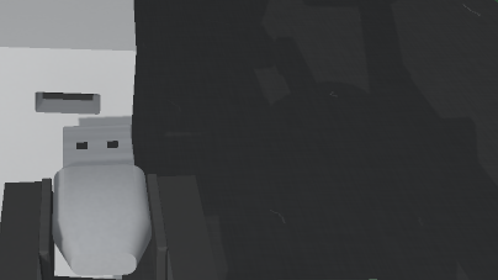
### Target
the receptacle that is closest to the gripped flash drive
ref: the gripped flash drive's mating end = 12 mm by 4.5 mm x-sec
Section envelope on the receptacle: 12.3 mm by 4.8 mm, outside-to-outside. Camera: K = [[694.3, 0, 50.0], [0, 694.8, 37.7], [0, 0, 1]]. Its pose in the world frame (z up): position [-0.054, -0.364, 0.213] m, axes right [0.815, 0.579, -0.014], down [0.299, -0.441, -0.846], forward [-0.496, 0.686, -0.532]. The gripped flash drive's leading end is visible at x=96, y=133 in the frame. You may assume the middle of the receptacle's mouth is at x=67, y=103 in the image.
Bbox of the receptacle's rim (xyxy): [34, 91, 100, 114]
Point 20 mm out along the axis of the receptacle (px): x=61, y=177
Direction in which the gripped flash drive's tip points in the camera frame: [0.02, -0.53, 0.85]
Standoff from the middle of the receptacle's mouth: 6.9 mm
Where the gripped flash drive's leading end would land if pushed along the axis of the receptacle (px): x=97, y=110
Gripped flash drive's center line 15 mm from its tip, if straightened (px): x=95, y=193
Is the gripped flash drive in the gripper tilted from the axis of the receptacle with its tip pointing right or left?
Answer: Left
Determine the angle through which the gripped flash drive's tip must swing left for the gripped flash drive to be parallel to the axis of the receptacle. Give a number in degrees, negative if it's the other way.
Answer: -3.0
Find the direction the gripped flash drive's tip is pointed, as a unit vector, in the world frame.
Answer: [-0.56, 0.83, -0.01]
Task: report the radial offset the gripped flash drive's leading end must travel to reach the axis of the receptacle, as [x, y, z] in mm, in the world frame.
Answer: [-4.9, -2.9, 1.5]
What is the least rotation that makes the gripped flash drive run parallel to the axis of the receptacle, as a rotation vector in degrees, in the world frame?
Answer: [0, 0, -3]
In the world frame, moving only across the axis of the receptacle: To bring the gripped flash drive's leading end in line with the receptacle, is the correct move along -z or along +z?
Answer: +z
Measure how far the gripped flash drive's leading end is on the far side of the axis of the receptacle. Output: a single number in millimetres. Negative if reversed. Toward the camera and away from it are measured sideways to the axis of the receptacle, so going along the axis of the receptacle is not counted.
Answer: +1.3
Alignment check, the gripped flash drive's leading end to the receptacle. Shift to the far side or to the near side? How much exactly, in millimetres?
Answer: 1.3 mm to the near side
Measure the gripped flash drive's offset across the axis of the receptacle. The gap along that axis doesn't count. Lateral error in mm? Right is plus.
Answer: 5.7 mm
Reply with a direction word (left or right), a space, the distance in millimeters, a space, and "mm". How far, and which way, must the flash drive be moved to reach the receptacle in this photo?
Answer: left 5.7 mm
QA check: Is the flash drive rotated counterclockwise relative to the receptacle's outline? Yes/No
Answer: Yes
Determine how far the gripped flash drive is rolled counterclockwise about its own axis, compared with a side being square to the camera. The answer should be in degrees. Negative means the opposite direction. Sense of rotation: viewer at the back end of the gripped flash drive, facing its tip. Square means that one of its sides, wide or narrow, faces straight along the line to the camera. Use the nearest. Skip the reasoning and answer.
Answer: 0.0
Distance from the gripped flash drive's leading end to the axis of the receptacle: 5.9 mm
